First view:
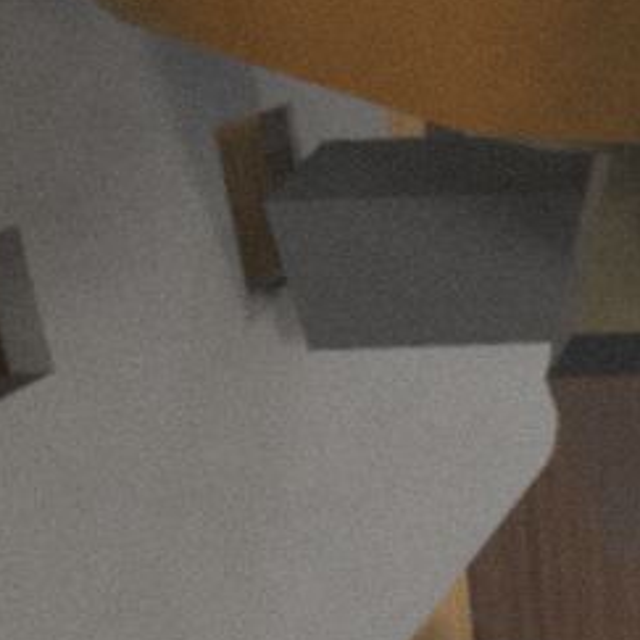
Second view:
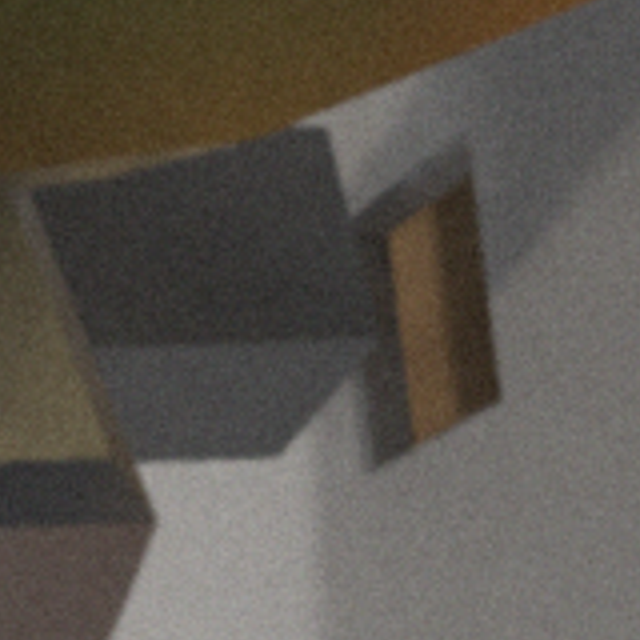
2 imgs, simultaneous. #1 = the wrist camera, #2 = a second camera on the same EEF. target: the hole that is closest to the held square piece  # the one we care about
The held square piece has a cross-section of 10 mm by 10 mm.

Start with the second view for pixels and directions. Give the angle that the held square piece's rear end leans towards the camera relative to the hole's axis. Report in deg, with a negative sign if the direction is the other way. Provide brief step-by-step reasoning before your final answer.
Tip at [302, 296]
10 mm back along its center line: [64, 304]
If it were straight, that would be at [64, 303]
The difference has a component of 0.1 px away from the camera
At about 8.59 px/mm, that's 0.1 / 8.59 = 0.0 mm
Its rear end leans asin(0.0 / 10) = 0° that way
Answer: 0

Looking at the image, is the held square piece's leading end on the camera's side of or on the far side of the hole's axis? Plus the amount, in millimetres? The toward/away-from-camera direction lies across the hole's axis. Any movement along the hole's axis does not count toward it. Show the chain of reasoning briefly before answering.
The second view: tip at [302, 296], hole at [412, 311]
The first view: tip at [316, 244], hole at [271, 198]
Let g be the gap along the axis, d the offset away from the second view's camera, and s the offset downward in the second view
s ≈ -0.7 mm
In the second view it looks 4.2 mm out along the axis: 0.89 g + 0.45 d = 4.2
In the first view it looks 3.0 mm across the axis (down is positive): 0.99 d + 0.15 s = 3.0
Solving: g = 3.1 mm, d = 3.1 mm
Answer: Far side, 3.1 mm

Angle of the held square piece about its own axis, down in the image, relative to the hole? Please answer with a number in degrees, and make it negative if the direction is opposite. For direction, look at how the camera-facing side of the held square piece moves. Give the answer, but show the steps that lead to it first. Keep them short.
Across its tip, its midline runs from [278, 195] to [327, 401]
Matched to the hole, that would run from [288, 183] to [316, 411]
So it's rolled about 12° up in the image
Answer: -12

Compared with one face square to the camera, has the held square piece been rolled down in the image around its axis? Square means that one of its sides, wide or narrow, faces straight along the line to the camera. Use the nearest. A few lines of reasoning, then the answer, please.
Across its tip, its midline runs from [278, 195] to [327, 401]
Square to the camera, that would run from [306, 174] to [298, 416]
So it's rolled about 31° up in the image
Answer: No
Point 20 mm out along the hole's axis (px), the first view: [582, 186]
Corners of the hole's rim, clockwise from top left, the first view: [215, 127], [290, 104], [319, 259], [250, 297]
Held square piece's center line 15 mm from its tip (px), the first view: [551, 235]
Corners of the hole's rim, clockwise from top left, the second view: [338, 235], [463, 138], [496, 397], [366, 469]
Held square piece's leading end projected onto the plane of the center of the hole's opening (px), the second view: [375, 294]
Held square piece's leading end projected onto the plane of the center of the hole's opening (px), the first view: [267, 245]
